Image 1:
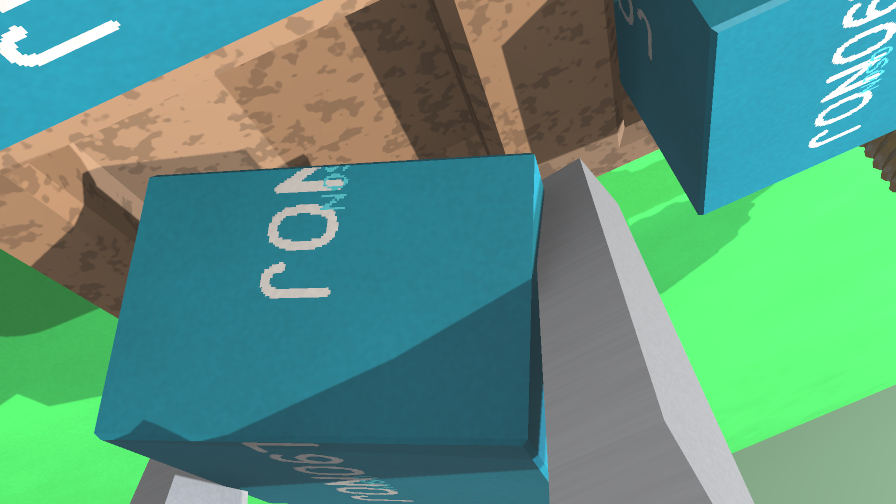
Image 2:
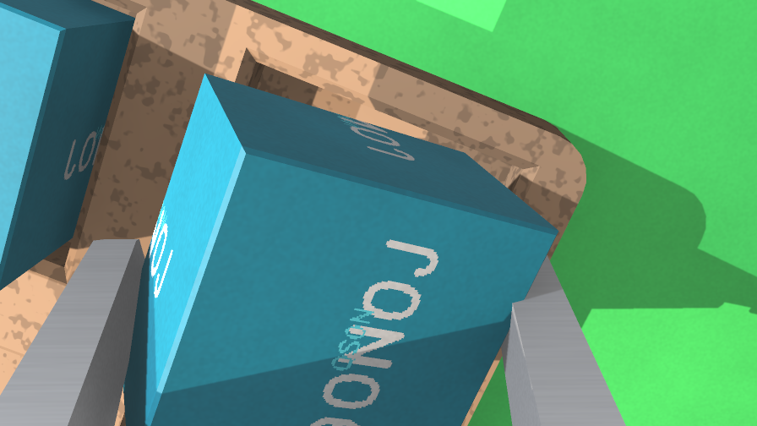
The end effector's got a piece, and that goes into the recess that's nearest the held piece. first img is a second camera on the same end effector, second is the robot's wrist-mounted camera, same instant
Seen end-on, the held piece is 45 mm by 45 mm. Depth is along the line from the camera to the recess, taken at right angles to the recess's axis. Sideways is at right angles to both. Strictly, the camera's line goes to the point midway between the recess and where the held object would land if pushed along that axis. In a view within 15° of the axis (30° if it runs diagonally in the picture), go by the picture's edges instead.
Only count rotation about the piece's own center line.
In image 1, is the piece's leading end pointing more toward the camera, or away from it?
away
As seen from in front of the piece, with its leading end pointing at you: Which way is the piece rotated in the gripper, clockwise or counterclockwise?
counterclockwise
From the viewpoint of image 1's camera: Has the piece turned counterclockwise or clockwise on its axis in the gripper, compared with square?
clockwise
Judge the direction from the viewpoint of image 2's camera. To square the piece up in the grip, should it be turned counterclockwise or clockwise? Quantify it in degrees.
counterclockwise, 22.5°
